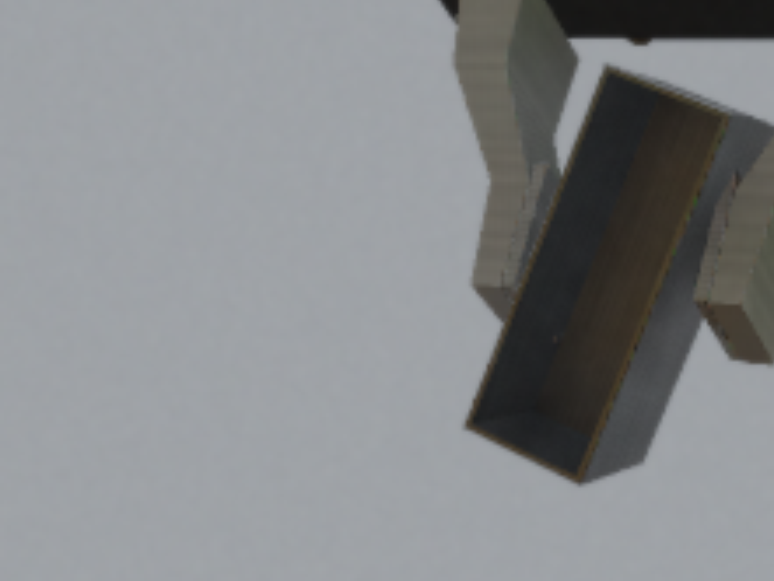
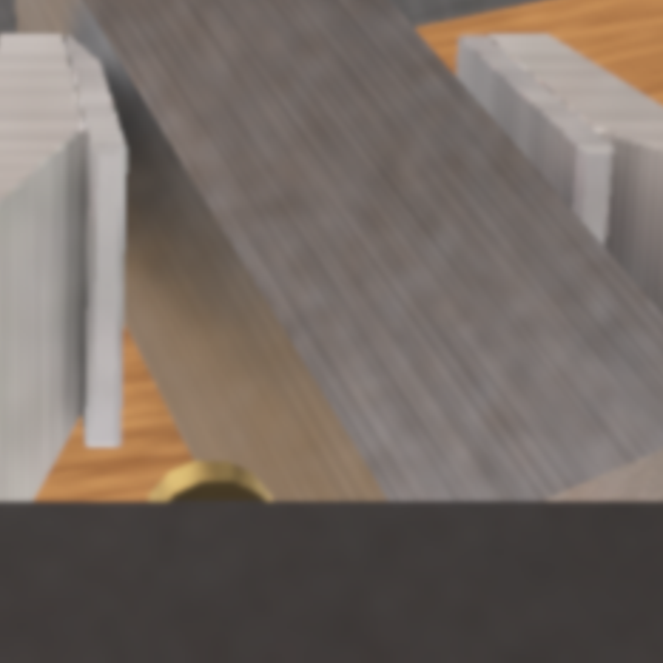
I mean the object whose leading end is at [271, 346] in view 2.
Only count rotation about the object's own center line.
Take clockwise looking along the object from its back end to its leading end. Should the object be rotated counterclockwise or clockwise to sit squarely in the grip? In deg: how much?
clockwise, 19°

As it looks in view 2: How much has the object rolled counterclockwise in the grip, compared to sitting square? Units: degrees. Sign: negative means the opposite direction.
19

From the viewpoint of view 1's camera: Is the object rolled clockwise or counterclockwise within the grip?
clockwise

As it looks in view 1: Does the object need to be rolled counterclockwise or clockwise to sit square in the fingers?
counterclockwise
